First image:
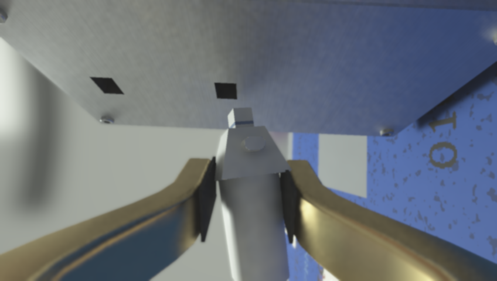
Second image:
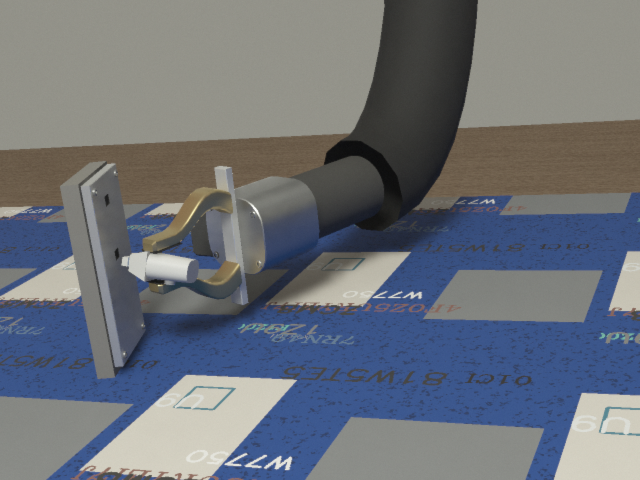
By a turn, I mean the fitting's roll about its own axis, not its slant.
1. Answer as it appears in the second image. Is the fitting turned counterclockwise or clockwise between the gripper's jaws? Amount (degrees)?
15.6 degrees clockwise
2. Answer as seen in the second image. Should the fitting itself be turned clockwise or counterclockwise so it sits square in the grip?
Counterclockwise
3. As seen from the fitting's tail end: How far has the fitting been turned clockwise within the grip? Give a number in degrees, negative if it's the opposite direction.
15.6
